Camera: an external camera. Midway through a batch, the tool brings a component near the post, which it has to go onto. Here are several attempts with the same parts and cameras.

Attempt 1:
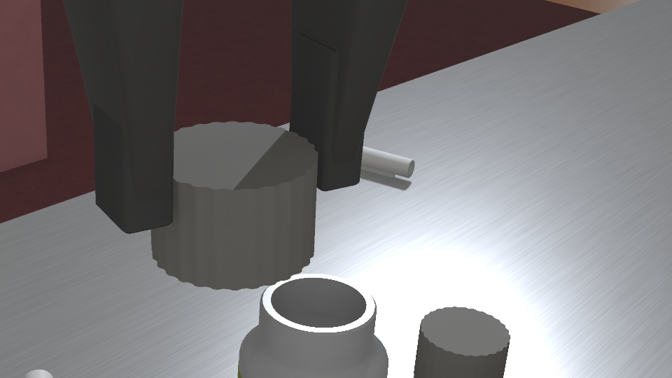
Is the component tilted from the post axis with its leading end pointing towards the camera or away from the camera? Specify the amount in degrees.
Away, 1°
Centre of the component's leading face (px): (233, 247)
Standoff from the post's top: 0.0180 m

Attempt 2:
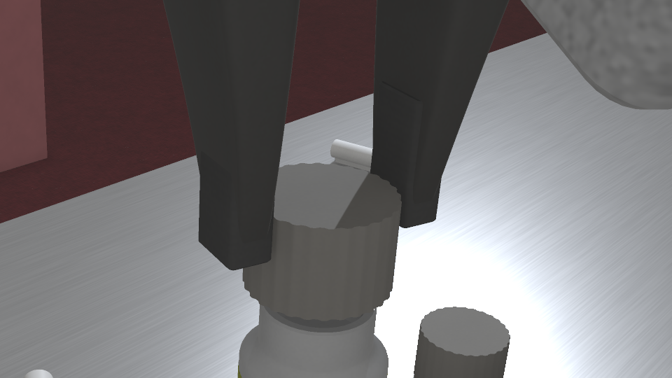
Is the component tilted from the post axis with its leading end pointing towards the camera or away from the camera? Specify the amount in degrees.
0°
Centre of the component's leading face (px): (317, 280)
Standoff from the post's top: 0.0056 m

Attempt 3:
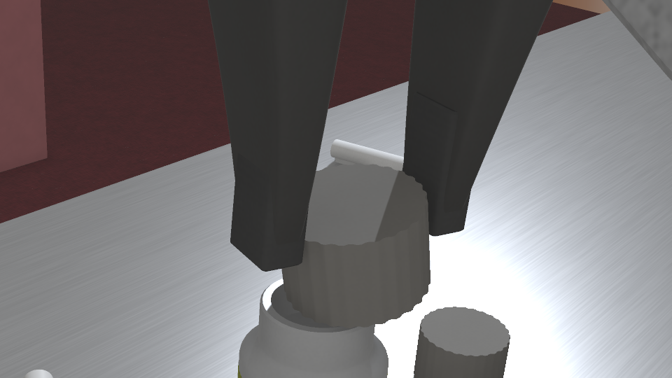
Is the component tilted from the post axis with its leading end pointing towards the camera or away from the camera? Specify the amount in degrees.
Away, 7°
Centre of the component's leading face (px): (357, 281)
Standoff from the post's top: 0.0035 m

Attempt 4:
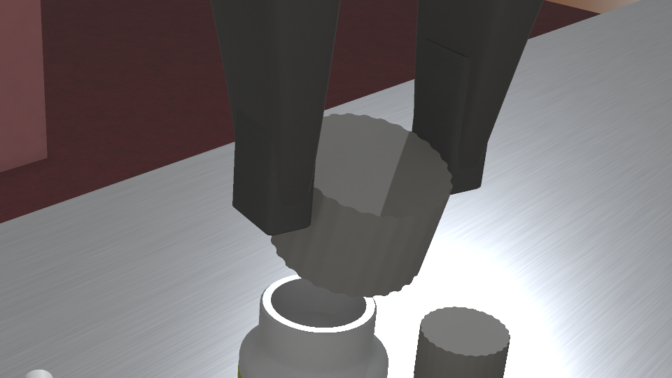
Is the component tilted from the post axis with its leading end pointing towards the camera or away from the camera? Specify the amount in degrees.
Away, 13°
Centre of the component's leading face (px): (346, 241)
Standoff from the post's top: 0.0185 m

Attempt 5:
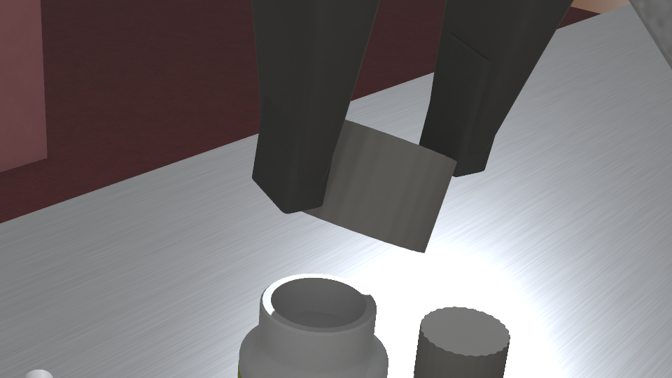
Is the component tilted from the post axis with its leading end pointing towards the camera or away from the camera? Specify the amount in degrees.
Towards, 24°
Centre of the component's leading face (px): (353, 227)
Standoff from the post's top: 0.0164 m

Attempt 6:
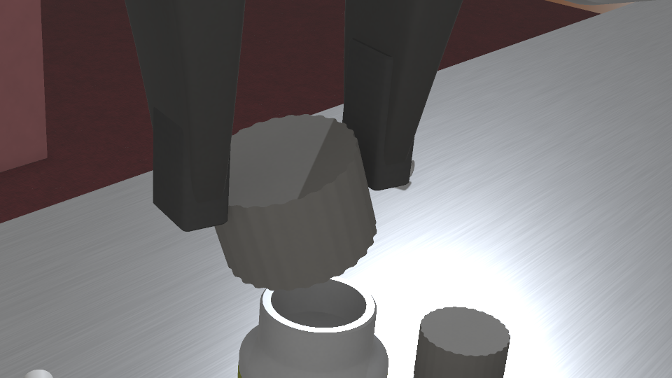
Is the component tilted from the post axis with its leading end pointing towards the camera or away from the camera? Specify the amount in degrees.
Away, 11°
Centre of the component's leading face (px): (301, 239)
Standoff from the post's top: 0.0162 m

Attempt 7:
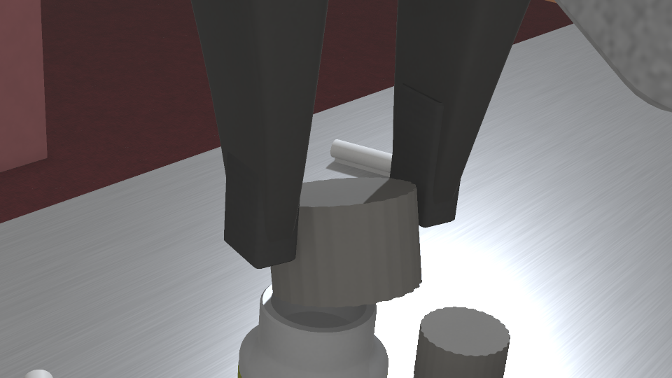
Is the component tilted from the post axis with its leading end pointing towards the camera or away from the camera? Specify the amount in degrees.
Towards, 14°
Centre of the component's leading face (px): (347, 284)
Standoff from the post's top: 0.0048 m

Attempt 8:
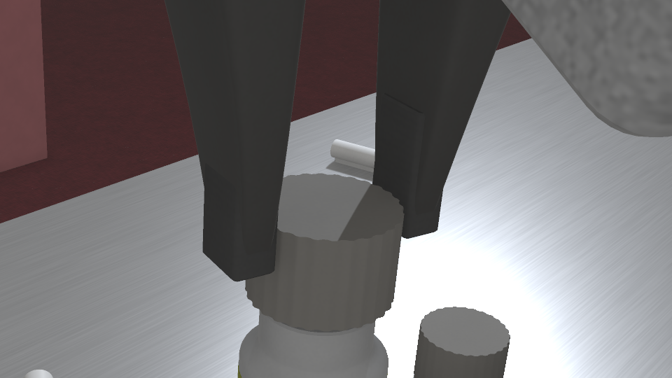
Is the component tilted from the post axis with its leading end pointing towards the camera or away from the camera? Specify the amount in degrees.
0°
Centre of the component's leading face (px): (319, 290)
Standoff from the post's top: 0.0028 m
